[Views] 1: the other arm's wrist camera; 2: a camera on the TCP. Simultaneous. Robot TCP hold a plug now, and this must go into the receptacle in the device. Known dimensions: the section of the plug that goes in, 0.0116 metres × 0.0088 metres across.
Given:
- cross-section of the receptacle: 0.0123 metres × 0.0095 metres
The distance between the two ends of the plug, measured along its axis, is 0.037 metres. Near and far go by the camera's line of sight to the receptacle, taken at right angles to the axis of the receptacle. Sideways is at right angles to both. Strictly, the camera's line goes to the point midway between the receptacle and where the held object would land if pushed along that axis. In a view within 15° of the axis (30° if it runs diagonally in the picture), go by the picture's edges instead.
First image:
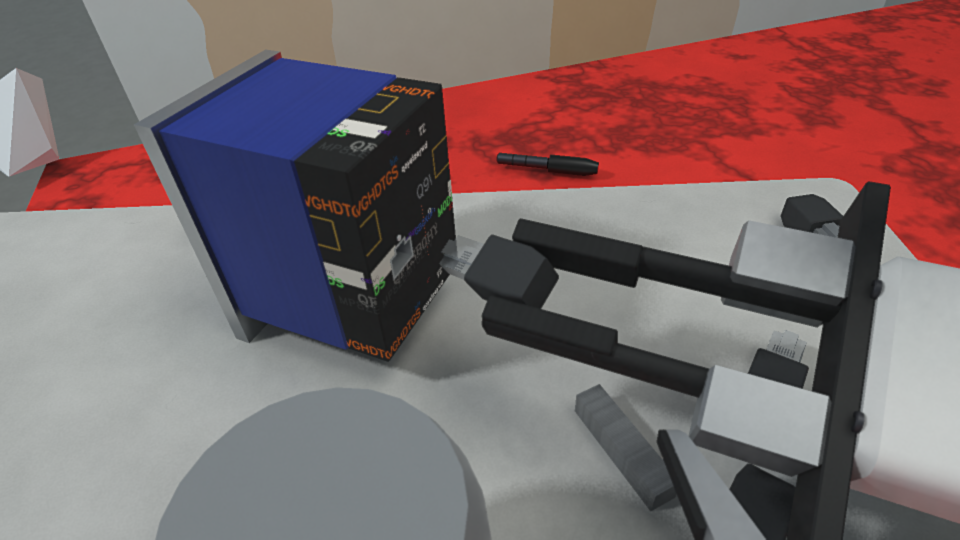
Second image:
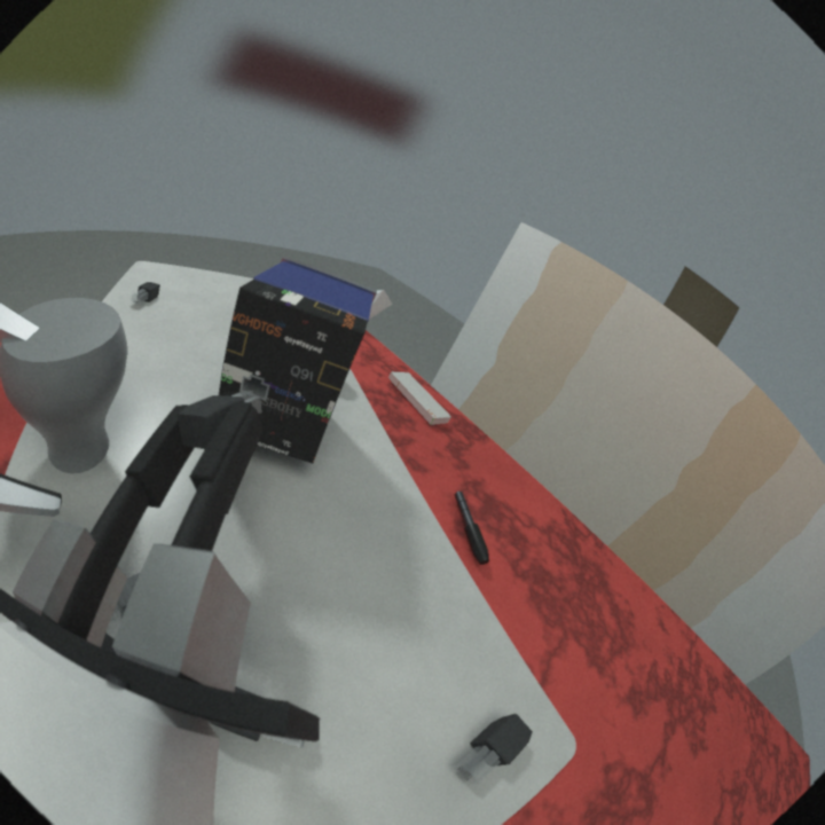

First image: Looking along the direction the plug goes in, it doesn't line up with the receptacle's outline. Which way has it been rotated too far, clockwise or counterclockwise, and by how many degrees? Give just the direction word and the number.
counterclockwise 24

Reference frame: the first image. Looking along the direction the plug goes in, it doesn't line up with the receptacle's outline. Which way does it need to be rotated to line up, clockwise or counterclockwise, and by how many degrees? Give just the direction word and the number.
clockwise 24

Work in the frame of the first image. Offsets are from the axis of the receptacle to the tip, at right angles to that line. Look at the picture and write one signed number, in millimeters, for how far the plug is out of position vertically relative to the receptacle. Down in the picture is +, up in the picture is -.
-5.4 mm

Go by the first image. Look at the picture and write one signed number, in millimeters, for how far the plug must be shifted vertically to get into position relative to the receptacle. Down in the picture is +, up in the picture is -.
+5.4 mm

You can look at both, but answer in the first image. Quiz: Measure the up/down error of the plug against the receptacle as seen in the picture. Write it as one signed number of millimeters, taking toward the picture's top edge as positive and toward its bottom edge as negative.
+5.4 mm

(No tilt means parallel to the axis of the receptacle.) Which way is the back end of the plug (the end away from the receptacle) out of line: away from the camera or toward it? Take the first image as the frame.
Toward it

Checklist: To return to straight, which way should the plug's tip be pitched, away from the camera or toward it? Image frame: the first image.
The tip should be pitched 20° toward the camera.

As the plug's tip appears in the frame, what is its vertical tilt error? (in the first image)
Tip tilted up

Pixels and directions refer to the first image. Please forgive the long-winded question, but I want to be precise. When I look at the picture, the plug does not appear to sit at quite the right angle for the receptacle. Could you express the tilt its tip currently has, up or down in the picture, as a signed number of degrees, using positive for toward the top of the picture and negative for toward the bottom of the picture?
+5°

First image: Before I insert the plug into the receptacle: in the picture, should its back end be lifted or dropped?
Lifted
